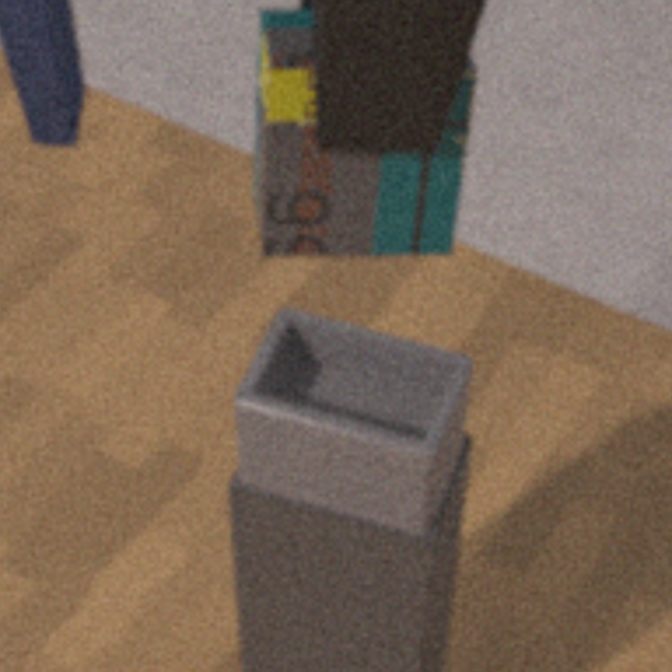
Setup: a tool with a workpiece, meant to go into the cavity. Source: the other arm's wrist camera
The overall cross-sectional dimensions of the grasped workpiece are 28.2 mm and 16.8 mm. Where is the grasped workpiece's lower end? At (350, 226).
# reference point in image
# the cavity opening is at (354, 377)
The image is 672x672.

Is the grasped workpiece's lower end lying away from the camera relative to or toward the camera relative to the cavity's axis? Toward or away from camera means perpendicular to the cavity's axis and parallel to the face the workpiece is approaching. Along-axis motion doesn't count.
away

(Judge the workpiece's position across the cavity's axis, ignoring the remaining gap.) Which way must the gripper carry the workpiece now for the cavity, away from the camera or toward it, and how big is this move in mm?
Toward the camera, 6.4 mm.

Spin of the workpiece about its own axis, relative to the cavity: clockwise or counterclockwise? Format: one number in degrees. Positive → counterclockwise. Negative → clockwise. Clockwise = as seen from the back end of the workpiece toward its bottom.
25.7

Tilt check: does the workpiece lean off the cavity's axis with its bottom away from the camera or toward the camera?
toward

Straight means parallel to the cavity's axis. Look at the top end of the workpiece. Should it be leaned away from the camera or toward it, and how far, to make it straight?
Toward the camera, 8.6 degrees

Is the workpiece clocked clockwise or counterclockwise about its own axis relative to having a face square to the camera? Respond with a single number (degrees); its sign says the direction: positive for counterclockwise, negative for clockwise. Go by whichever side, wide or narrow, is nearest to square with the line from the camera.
9.7

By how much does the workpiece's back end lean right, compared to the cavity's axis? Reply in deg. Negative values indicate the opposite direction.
3.1
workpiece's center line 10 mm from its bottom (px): (355, 169)
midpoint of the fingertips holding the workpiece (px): (367, 109)
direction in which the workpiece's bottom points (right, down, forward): [-0.08, 0.72, 0.68]
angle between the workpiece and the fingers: 0.0 degrees
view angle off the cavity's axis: 41.8 degrees
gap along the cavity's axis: 26.8 mm
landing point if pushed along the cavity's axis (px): (347, 347)
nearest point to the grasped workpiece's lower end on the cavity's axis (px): (358, 256)
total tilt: 9.2 degrees
